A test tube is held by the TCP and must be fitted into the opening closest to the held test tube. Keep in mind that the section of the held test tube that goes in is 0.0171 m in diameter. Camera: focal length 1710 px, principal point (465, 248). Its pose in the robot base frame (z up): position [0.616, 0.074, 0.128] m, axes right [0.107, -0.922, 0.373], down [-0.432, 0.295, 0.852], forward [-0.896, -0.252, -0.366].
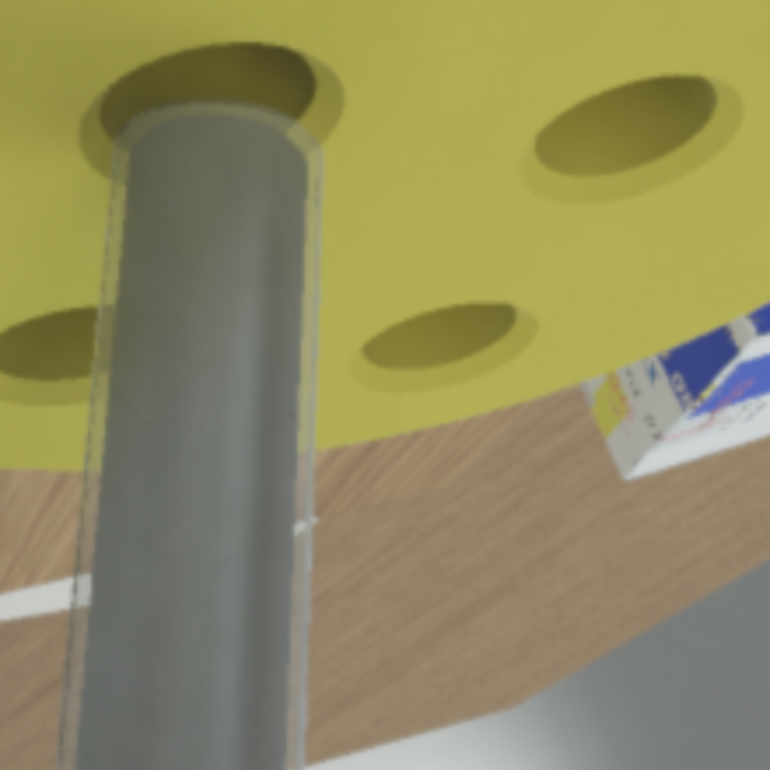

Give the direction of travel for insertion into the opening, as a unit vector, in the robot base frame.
[-0.05, -0.14, -0.99]
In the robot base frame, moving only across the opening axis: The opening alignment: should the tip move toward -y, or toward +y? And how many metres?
0.0001 m +y
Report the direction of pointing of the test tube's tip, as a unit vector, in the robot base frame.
[0.00, -0.37, -0.93]
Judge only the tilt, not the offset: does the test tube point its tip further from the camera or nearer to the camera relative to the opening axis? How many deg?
2.0° nearer
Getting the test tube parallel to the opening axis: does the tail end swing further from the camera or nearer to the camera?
Nearer
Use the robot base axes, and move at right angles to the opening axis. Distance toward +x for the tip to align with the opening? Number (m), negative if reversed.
+0.0004
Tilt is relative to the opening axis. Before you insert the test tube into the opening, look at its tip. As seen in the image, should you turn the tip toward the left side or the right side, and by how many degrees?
The left side, 13.9 degrees
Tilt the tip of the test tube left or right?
Left
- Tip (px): (220, 145)
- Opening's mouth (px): (214, 122)
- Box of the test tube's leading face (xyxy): [125, 97, 313, 188]
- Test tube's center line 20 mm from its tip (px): (205, 372)
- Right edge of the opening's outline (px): (321, 100)
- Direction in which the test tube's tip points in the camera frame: [-0.01, -0.90, 0.43]
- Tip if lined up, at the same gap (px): (218, 143)
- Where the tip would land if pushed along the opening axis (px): (215, 125)
